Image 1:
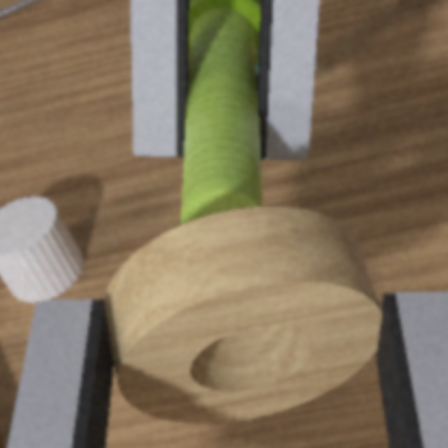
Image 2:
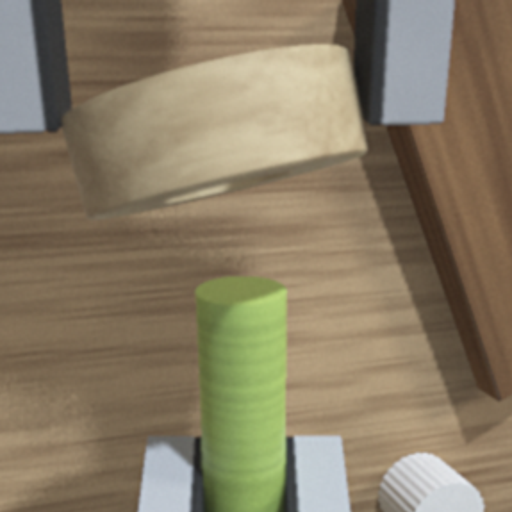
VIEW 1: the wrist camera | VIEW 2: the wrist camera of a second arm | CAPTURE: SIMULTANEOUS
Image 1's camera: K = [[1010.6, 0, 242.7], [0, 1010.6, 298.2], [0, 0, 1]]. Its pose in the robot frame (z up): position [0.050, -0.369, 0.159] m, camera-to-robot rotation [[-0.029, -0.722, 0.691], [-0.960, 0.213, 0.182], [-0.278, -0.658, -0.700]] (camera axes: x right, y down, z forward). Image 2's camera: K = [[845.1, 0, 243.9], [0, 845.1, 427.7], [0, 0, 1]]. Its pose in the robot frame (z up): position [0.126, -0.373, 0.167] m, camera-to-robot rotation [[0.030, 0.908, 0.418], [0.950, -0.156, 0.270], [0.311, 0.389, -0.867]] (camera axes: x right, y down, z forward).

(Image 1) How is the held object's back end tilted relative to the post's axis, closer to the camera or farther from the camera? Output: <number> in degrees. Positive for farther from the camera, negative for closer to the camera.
15
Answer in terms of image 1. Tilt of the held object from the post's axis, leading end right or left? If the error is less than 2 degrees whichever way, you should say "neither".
Left
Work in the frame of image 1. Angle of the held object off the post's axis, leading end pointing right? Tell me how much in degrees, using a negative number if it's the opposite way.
-12
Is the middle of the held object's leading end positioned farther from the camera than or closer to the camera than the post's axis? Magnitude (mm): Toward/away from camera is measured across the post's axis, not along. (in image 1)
0.6 mm farther
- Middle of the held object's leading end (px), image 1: (234, 287)
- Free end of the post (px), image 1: (222, 223)
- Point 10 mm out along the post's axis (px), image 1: (222, 271)
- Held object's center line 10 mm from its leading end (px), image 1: (251, 353)
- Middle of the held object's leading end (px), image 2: (226, 187)
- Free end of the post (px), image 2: (241, 290)
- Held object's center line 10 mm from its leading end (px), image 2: (206, 100)
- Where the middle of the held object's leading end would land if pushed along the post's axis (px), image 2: (228, 288)
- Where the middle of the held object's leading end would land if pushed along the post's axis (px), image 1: (233, 226)
